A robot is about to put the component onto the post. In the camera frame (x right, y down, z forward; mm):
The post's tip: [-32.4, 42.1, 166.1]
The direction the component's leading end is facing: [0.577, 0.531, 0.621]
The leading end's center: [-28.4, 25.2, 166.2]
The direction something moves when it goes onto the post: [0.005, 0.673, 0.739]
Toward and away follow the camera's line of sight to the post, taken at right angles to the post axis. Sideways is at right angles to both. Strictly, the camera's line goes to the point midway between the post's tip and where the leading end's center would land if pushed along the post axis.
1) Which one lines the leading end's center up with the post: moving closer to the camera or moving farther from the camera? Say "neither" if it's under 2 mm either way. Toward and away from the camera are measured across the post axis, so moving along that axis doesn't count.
Closer
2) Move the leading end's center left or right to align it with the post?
Left
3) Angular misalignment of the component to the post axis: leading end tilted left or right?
Right
